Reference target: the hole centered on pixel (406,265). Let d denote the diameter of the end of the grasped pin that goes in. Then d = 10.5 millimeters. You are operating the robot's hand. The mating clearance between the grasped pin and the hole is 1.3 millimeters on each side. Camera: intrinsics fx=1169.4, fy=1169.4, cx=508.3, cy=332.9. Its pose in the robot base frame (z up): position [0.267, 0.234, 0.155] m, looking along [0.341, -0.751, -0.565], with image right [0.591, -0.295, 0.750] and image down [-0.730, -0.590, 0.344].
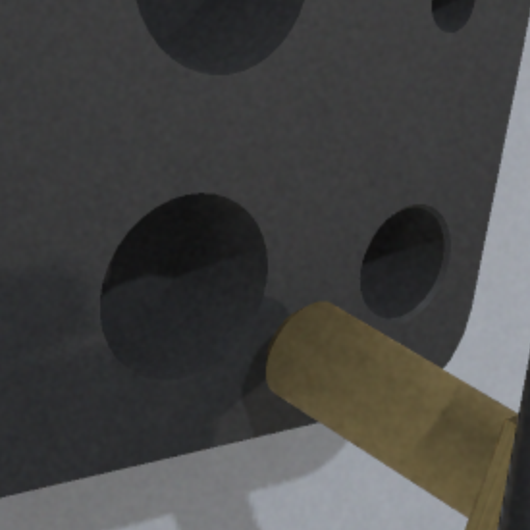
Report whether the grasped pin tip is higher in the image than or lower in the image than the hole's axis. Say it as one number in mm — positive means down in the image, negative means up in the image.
12.6

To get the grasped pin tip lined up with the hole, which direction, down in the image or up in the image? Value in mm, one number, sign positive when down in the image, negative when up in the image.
-12.6

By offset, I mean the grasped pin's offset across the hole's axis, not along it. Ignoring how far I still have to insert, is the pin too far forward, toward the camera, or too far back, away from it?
It's too far forward.

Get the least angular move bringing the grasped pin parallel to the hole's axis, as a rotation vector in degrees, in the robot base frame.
[-12, -1, 0]

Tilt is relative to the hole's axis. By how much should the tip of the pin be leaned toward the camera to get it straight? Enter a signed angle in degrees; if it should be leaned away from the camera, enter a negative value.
-11°

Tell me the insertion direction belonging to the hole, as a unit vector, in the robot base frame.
[0.00, 0.00, -1.00]

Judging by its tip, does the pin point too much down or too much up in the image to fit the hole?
up

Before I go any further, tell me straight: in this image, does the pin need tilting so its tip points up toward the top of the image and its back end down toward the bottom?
No

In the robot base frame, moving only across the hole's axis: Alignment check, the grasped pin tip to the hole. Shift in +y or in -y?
-y

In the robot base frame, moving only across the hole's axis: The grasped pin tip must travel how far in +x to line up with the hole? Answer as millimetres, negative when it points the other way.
17.1
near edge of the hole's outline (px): (372,245)
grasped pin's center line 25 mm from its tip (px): (493,465)
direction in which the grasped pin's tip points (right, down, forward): [-0.80, -0.45, 0.40]
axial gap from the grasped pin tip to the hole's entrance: 3.5 mm
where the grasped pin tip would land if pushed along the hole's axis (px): (272,330)
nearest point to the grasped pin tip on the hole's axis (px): (428,274)
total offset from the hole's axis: 19.1 mm
